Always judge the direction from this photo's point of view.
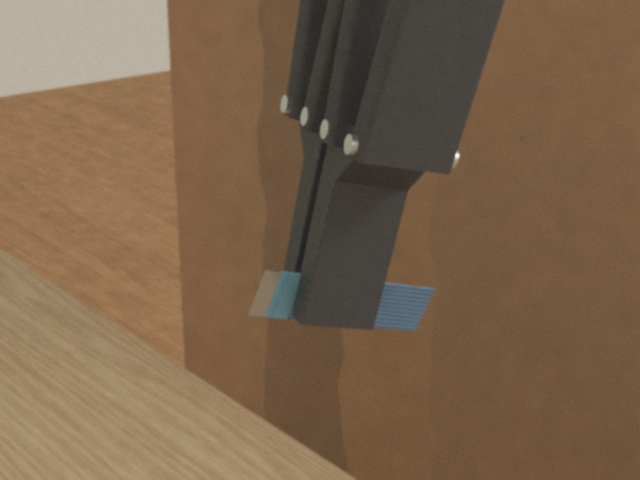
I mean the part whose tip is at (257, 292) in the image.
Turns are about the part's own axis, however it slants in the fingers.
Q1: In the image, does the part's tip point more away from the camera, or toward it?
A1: Toward
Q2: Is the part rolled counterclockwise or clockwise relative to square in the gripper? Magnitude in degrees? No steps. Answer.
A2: 19.2 degrees clockwise
